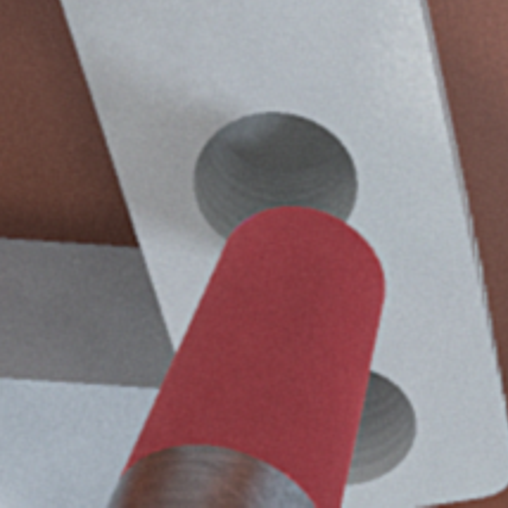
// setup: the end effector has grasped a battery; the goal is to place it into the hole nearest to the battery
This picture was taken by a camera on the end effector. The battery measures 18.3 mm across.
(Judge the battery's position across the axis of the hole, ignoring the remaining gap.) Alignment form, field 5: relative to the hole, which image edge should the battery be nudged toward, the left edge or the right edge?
Left edge
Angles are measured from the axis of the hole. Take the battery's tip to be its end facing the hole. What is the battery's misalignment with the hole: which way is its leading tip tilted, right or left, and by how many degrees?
Right, 9 degrees
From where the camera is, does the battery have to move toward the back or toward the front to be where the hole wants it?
front
